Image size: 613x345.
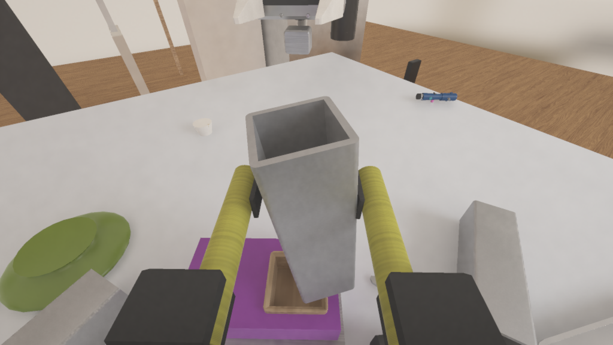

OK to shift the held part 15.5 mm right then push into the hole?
No. That move goes the wrong way. Tilt the held part's top 7.1 degrees right, pivoting on its leading end. Roll it 14.2 degrees clockwise, as seen from its top. Move the held part 15.5 mm left. Then slide it straight in.
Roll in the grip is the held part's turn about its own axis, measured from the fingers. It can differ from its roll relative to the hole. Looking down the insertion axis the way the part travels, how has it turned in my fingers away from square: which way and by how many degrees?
Counterclockwise, 14.2 degrees
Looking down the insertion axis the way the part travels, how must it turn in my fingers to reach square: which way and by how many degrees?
Clockwise, 14.2 degrees
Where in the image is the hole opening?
(296, 278)
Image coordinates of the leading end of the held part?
(322, 270)
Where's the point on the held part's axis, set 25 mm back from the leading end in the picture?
(318, 249)
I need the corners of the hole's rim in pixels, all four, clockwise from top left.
(275, 255), (320, 255), (322, 305), (269, 304)
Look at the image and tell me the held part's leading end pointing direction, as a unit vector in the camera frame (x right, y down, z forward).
[0.13, 0.72, 0.68]
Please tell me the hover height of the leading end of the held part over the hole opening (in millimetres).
12.9
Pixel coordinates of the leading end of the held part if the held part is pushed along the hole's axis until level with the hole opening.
(321, 279)
